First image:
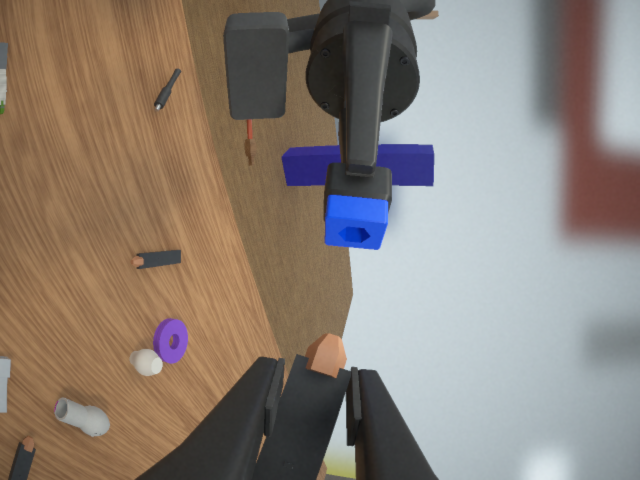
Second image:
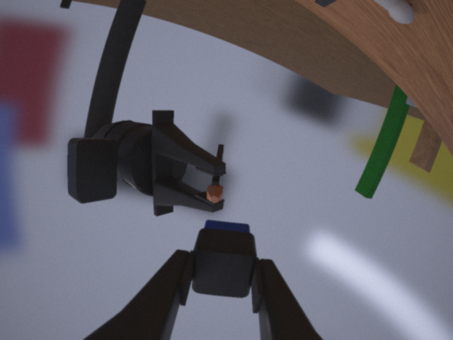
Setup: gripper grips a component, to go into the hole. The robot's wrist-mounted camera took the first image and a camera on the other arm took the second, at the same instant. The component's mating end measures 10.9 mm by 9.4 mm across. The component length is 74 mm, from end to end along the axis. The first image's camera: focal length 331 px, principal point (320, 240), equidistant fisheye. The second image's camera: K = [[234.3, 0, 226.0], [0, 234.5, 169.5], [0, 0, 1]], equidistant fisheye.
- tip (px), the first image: (332, 336)
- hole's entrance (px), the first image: (354, 234)
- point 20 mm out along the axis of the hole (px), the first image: (350, 289)
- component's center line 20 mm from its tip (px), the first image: (309, 406)
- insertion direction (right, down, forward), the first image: [0.11, -0.86, 0.50]
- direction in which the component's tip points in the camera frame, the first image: [0.31, -0.81, 0.50]
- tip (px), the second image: (214, 199)
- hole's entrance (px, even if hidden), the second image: (225, 241)
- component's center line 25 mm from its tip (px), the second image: (217, 179)
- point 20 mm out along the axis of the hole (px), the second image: (227, 221)
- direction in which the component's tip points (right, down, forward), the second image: [-0.03, 0.44, -0.90]
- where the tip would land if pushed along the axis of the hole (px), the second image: (206, 231)
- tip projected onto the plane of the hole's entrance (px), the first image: (344, 219)
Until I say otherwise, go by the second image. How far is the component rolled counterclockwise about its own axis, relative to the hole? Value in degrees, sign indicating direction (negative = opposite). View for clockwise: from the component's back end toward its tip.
-2
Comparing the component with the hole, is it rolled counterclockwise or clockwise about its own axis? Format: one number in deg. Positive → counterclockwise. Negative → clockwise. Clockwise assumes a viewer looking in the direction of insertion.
-2
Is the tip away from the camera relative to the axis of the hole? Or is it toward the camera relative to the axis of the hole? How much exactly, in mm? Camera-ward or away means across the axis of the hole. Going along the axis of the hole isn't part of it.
toward, 3.5 mm
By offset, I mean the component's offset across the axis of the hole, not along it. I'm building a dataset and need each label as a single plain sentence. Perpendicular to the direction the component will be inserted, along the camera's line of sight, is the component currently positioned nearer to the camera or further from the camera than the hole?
It is positioned nearer to the camera.
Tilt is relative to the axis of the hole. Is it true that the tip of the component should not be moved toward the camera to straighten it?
No
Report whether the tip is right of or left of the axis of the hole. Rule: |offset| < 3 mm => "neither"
left
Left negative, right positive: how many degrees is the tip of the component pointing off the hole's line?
2°
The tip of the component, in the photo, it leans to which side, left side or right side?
right
